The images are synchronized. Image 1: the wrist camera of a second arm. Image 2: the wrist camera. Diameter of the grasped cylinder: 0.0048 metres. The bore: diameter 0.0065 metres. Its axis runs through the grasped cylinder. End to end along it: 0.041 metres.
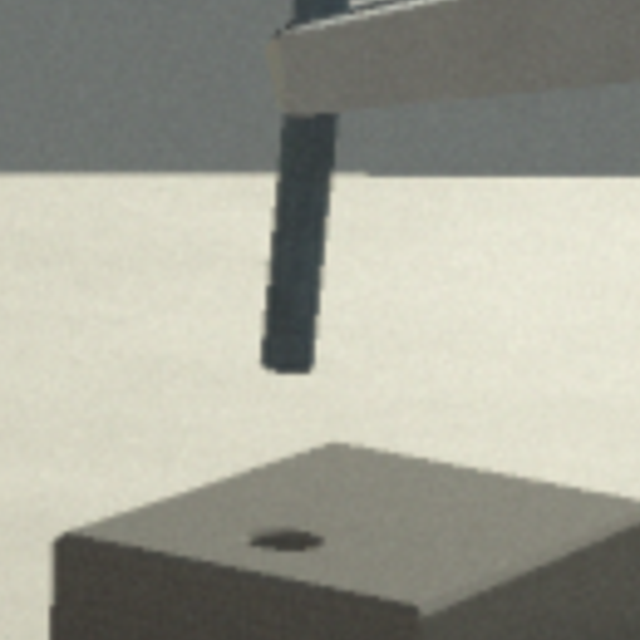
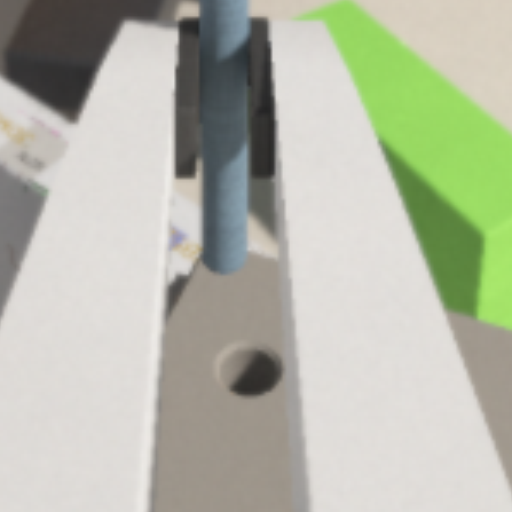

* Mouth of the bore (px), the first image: [283, 539]
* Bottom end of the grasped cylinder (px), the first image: [286, 369]
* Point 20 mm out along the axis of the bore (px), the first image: [294, 323]
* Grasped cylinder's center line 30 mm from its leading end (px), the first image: [318, 31]
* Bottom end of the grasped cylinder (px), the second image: [224, 258]
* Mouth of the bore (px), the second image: [248, 368]
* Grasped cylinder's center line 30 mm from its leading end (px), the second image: [224, 38]
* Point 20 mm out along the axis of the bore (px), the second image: [250, 232]
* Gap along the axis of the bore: 16.3 mm
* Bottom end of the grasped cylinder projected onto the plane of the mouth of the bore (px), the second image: [223, 367]
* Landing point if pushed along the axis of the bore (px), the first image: [277, 547]
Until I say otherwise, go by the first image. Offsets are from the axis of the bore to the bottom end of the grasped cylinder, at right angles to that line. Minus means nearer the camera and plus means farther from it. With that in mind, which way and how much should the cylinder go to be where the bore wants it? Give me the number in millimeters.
+2.7 mm
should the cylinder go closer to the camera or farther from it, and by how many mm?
farther from the camera, 2.7 mm
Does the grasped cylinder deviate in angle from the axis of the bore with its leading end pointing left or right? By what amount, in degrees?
Left, 3°
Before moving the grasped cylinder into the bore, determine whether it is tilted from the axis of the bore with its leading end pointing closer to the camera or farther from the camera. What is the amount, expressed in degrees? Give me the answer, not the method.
0°
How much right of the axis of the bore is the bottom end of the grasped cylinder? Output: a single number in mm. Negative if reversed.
-0.5
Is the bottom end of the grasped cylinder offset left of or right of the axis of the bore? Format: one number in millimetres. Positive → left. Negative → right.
0.5
